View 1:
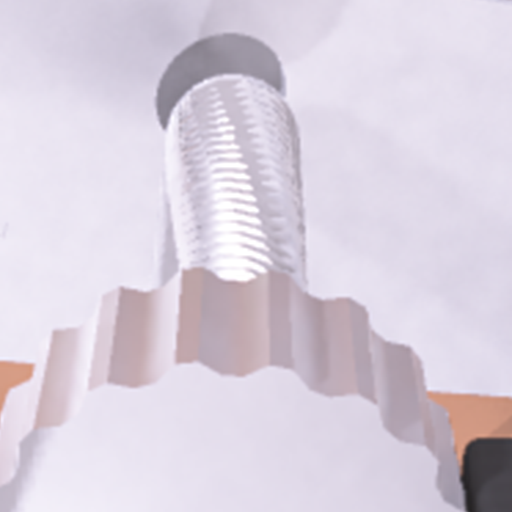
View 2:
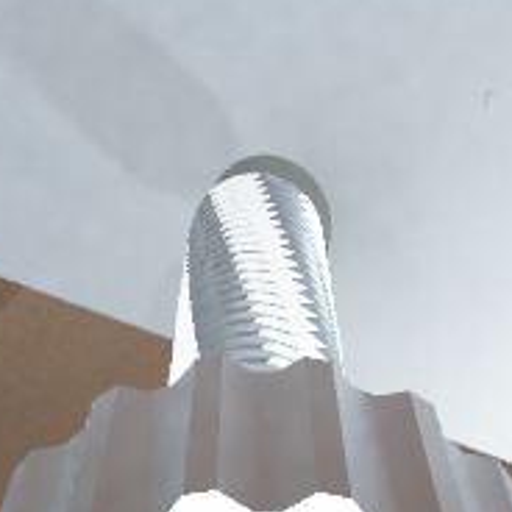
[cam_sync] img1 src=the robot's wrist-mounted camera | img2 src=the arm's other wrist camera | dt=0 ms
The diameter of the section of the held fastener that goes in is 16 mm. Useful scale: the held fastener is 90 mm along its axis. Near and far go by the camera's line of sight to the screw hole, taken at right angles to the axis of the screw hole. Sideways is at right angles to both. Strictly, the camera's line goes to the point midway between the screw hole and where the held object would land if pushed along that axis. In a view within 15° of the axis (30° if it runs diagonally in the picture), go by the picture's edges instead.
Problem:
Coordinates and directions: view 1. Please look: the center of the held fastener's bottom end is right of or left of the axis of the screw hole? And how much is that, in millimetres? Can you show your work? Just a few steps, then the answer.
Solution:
Tip at (232, 136), screw hole at (221, 95)
Gap along the axis ≈ 9.3 mm
Pushed straight in, it lands at (213, 96)
Its miss has a component of 7.2 px left
Scale that way ≈ 8.2 px/mm
Offset = 7.2 / 8.2 = 0.9 mm
Answer: left, 0.9 mm
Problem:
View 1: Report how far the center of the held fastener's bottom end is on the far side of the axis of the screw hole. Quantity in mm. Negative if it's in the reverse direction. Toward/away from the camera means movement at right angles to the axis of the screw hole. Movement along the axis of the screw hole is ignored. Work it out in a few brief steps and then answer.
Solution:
View 1: tip at (232, 136), screw hole at (221, 95)
View 2: tip at (255, 236), screw hole at (267, 222)
Let g be the gap along the axis, d the offset away from view 1's camera, and s the offset to the right in view 1
s ≈ -0.9 mm
In view 1 it looks 4.7 mm out along the axis: 0.55 g + 0.84 d = 4.7
In view 2 it looks 0.6 mm across the axis (down is positive): -0.99 d - 0.16 s = 0.6
Solving: g = 9.2 mm, d = -0.5 mm
Answer: -0.5
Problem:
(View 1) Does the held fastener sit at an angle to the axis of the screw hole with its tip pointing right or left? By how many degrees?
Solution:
right, 10°
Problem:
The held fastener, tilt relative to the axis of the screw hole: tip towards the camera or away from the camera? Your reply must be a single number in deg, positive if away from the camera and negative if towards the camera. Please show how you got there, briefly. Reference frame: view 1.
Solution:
Tip at (232, 136)
50 mm back along its center line: (228, 335)
If it were straight, that would be at (358, 399)
The difference has a component of 98.4 px towards the camera
At about 7.67 px/mm, that's 98.4 / 7.67 = 12.8 mm
Its tail end leans asin(12.8 / 50) = 15° that way, so its tip points away from the camera
Answer: 15
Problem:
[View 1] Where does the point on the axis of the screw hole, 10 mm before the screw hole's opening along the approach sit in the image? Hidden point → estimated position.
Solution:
(242, 138)
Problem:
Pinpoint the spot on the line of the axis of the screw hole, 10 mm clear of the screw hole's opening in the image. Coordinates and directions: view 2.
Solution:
(245, 236)
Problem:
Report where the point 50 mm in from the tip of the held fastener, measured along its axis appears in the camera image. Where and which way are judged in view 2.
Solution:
(258, 455)
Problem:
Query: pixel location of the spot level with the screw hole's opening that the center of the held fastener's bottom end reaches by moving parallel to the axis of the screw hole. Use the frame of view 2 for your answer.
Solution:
(274, 223)
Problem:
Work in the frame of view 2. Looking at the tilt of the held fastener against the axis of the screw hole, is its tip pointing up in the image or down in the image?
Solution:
up
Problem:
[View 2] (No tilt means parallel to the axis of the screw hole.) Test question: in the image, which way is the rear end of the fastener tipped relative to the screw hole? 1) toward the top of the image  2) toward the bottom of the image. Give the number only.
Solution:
2
